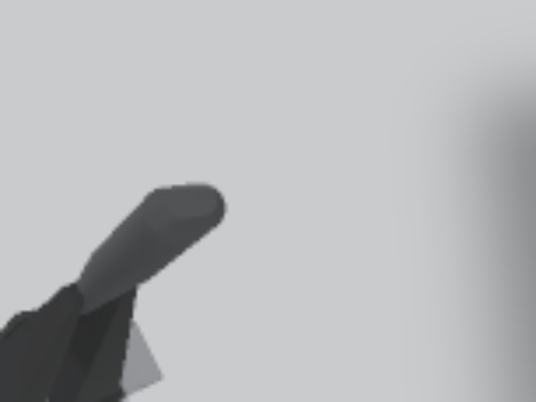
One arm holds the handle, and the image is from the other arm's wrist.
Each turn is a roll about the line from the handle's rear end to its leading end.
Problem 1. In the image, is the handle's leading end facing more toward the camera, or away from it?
toward

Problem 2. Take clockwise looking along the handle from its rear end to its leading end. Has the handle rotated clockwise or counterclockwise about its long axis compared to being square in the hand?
counterclockwise
